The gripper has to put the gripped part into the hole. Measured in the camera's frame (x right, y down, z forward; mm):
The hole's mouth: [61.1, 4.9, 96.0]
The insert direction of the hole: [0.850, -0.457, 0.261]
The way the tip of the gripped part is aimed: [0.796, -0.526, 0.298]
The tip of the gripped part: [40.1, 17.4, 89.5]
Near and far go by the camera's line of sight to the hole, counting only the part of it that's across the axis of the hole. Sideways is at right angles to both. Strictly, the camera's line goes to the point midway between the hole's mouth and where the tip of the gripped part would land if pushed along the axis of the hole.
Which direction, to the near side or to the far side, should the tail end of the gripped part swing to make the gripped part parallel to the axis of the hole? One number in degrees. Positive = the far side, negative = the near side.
0
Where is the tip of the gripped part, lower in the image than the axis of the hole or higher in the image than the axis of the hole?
Lower
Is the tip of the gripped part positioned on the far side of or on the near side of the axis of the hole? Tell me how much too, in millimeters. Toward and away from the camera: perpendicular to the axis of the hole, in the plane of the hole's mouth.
Far side, 0.6 mm
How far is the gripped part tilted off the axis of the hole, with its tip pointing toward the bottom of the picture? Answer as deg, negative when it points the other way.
-5
